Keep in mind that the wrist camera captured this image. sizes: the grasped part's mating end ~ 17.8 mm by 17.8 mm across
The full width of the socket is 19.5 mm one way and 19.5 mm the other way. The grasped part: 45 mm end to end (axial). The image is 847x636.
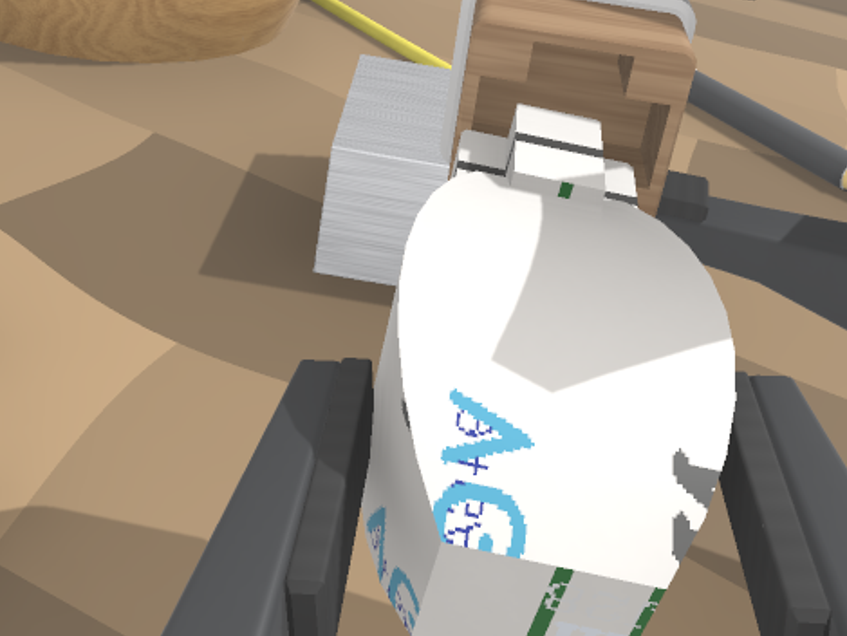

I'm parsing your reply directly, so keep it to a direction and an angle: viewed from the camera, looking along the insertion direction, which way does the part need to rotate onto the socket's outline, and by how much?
counterclockwise 4°
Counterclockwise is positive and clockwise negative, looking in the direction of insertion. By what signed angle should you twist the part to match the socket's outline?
+4°
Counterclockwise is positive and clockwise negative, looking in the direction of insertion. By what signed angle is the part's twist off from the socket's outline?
-4°
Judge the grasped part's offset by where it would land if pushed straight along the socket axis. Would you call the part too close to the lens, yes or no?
No
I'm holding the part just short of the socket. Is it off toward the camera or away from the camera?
It's off away from the camera.
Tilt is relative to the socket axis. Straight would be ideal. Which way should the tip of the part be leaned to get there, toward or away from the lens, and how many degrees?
Away from the lens, 7°
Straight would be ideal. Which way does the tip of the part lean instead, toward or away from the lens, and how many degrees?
Toward the lens, 7°
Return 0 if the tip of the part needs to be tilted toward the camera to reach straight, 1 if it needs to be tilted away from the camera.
1
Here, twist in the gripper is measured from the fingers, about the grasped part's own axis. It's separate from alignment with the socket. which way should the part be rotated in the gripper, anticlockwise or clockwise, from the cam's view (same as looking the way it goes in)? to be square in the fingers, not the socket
anticlockwise
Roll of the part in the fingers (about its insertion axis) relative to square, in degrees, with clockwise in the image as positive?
12°
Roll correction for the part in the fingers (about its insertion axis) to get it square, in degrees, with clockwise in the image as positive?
-12°
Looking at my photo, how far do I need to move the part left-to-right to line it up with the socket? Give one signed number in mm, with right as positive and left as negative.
+3.1 mm
